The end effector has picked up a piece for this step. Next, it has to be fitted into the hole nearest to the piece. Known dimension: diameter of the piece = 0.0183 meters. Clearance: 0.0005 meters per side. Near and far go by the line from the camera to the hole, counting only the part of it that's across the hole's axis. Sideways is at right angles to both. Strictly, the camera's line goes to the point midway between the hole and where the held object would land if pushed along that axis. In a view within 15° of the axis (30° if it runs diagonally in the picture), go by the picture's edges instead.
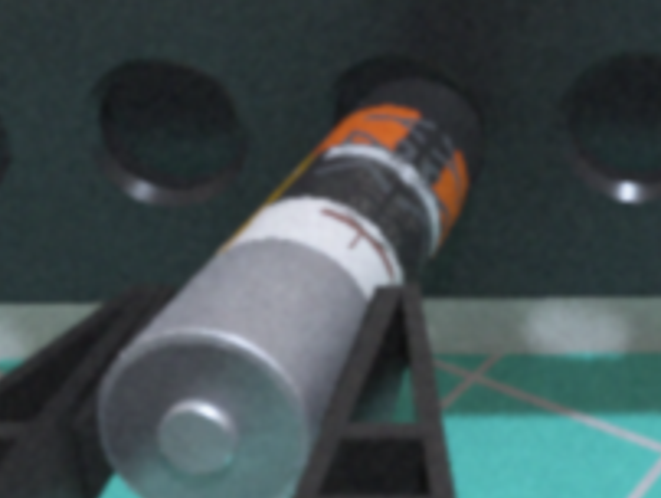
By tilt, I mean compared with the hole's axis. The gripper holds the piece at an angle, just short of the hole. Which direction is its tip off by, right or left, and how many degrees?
Right, 6 degrees
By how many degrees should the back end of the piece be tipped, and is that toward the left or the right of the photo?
6°, toward the right.
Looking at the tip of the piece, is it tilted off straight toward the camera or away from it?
Away
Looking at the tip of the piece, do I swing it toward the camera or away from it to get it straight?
Toward
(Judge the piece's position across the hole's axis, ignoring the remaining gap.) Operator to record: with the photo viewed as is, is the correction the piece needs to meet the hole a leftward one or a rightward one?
Leftward
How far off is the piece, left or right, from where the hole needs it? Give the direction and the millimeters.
2.7 mm right
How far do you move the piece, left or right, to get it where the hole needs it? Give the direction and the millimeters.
2.7 mm left
